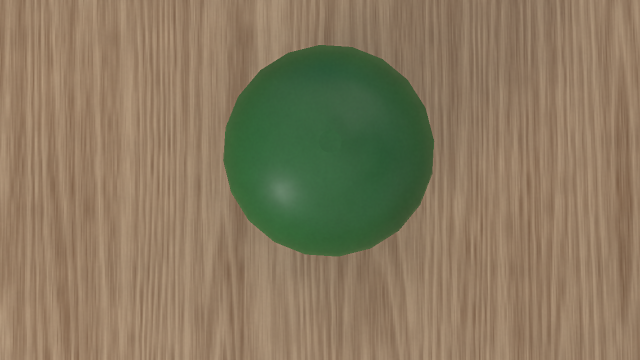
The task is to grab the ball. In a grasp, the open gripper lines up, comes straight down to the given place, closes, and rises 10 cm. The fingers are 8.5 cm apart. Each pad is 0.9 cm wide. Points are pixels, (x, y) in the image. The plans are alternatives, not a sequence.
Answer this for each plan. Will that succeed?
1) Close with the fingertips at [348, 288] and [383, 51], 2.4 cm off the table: Yes
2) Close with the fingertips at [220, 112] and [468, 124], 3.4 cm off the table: Yes
